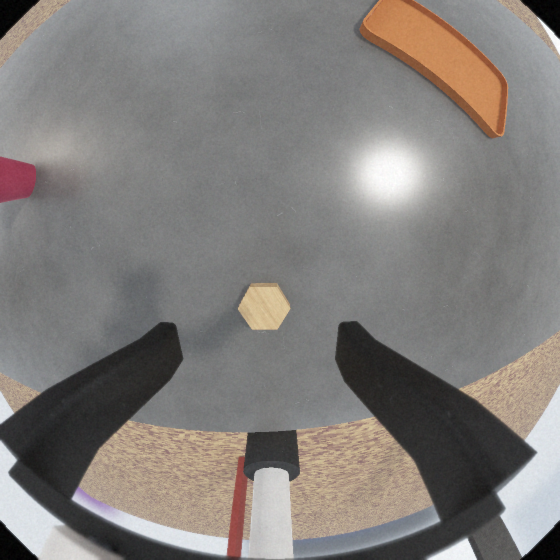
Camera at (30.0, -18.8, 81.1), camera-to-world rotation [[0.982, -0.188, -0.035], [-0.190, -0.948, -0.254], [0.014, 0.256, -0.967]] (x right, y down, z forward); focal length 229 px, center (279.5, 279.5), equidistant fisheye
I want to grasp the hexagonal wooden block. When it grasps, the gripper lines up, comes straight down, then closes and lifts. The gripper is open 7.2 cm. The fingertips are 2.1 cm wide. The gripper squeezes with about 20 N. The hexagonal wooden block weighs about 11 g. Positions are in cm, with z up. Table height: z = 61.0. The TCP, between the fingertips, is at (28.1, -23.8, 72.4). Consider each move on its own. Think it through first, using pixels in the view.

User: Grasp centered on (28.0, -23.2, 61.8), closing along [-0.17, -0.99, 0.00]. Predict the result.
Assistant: Open fingertips: (261, 233) and (264, 313)
Their height above the table: 0.8 cm
Way in: a finger hits the hexagonal wooden block at (252, 316).
Answer: A finger hits the hexagonal wooden block on the way in.

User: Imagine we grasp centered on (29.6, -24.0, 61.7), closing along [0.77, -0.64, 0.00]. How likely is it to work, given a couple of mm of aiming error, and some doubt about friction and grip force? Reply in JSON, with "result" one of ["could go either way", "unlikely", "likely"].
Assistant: Open fingertips: (246, 261) and (317, 298)
Their height above the table: 0.7 cm
Way in: clear.
The fingers overlap it by 0.5 cm from their tips.
They meet a corner or a slope.
That's too steep for friction to hold.
Answer: {"result": "unlikely"}
